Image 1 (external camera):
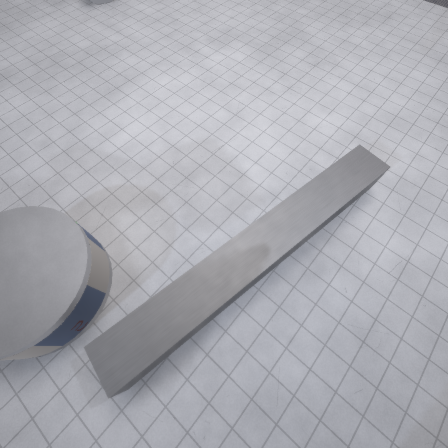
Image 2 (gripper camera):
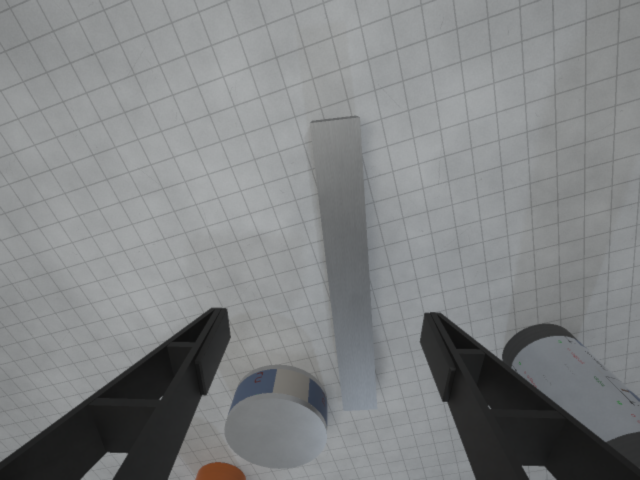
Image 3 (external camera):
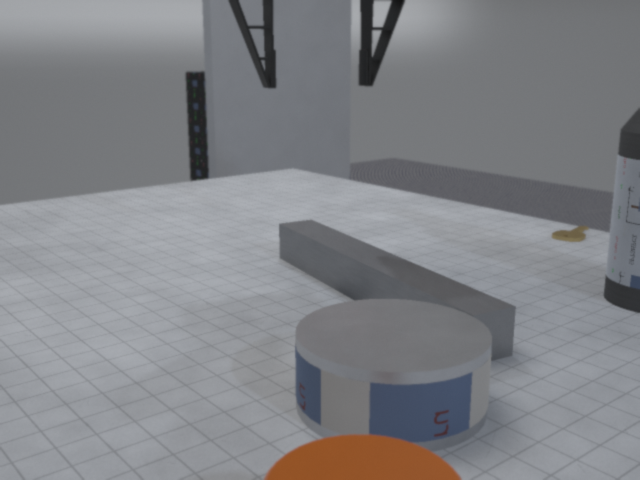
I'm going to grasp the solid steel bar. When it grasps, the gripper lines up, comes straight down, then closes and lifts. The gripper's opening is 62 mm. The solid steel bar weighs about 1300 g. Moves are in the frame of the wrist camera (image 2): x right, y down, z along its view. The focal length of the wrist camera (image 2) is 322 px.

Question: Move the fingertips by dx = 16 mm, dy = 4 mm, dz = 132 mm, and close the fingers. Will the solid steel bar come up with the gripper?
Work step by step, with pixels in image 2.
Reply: Open fingertips: (301, 281) and (386, 283)
Their height above the table: 10 mm
Way in: clear.
The fingers overlap it by 18 mm from their tips.
Width at the pads: 29 mm
Once gripped, the pads press on it about 5° from head-on.
Weight: about 1300 g
Center of mass: (348, 283), 1 mm horizontally from the middle of where it's gripped
The pads can hold that.
Answer: Yes

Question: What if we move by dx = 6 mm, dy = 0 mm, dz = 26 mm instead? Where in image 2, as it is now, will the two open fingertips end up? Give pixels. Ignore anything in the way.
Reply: (262, 306) and (415, 309)

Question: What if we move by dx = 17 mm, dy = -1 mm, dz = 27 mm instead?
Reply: (288, 302) and (441, 306)

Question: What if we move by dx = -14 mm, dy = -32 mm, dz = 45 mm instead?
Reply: (226, 227) and (360, 230)

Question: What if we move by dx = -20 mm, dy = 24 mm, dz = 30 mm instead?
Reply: (201, 360) and (349, 364)
